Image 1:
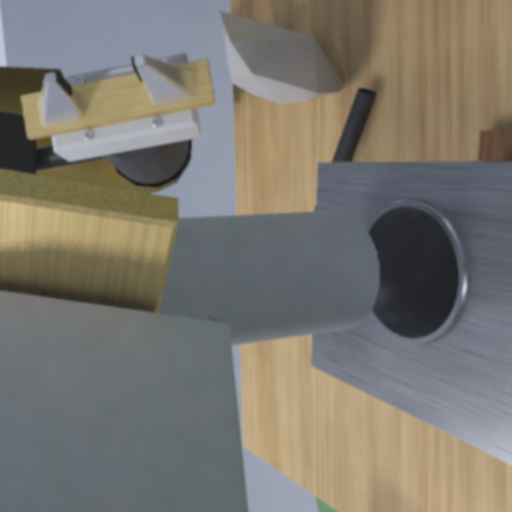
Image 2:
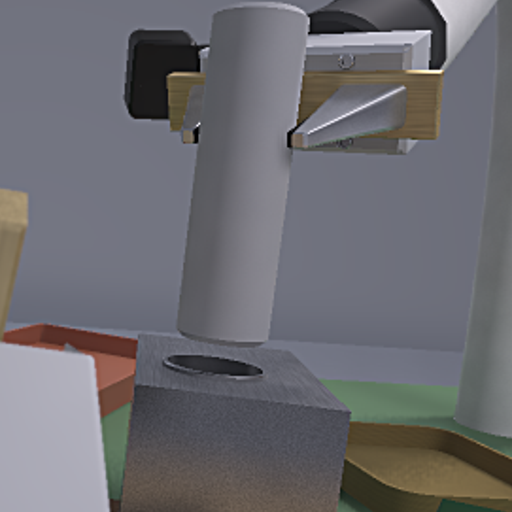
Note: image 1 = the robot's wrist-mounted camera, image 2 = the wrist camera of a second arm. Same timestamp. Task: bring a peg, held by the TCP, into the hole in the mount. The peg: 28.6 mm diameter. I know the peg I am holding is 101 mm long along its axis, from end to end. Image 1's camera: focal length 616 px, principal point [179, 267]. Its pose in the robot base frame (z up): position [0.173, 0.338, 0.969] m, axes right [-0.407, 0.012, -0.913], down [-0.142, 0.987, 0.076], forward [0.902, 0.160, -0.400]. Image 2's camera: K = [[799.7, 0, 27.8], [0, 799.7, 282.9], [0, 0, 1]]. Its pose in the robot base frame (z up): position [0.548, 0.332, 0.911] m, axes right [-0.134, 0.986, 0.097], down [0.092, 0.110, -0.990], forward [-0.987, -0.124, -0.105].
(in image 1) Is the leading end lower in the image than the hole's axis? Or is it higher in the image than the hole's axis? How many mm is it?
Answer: Higher, 2 mm

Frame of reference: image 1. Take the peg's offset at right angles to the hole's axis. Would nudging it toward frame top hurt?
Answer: Yes

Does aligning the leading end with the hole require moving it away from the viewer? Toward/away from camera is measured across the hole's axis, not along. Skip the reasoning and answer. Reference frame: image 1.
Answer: No

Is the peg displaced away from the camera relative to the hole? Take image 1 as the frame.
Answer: Yes
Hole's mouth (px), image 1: [404, 272]
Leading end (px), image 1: [344, 269]
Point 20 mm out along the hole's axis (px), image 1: [335, 279]
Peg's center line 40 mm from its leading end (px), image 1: [194, 283]
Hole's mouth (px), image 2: [214, 364]
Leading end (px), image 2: [220, 339]
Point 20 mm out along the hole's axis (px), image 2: [222, 305]
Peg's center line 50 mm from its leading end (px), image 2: [240, 181]
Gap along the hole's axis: 10 mm
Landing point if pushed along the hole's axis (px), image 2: [216, 370]
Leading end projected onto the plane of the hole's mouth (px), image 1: [377, 266]
